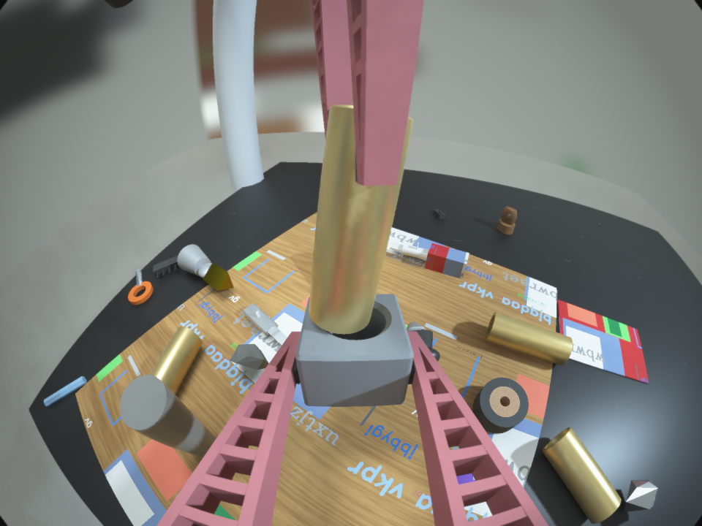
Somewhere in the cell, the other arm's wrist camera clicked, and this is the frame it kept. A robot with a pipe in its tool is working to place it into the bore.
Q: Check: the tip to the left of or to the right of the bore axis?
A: Left
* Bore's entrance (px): [355, 316]
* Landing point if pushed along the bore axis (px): [340, 316]
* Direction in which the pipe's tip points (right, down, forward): [-0.14, 0.86, 0.48]
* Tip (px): [339, 312]
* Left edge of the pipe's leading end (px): [309, 308]
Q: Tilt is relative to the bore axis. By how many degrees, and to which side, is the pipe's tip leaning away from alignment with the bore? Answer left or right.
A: 8 degrees, left
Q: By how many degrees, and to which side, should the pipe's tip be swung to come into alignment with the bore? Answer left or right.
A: 8 degrees, right
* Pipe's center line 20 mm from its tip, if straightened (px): [338, 264]
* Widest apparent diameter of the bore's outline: 62 px
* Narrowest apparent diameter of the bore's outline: 36 px
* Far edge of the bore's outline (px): [354, 300]
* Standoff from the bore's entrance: 2 mm
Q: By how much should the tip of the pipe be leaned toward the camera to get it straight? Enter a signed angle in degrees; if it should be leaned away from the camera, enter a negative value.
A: 5°
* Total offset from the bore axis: 6 mm
